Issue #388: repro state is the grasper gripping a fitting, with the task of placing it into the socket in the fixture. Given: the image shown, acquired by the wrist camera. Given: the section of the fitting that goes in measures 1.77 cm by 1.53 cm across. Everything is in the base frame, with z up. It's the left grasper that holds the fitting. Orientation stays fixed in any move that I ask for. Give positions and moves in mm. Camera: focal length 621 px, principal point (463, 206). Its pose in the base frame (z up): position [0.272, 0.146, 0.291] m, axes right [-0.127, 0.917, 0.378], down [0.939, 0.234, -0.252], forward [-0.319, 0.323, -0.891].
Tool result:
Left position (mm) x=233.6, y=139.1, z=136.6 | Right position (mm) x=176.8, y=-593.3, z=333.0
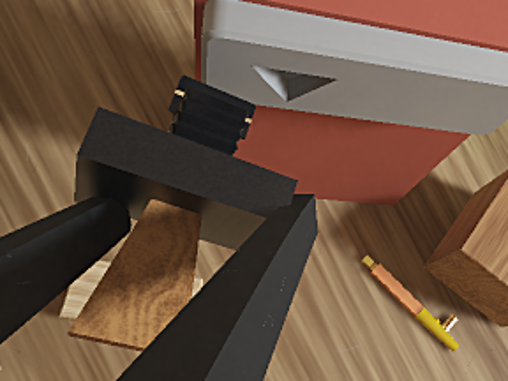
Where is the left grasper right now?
x=233.6, y=139.1, z=136.6
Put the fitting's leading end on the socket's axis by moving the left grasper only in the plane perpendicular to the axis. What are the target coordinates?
x=230.8, y=156.7, z=136.7
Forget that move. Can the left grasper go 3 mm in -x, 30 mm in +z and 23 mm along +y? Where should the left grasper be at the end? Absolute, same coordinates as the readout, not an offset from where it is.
x=230.6, y=162.1, z=166.6
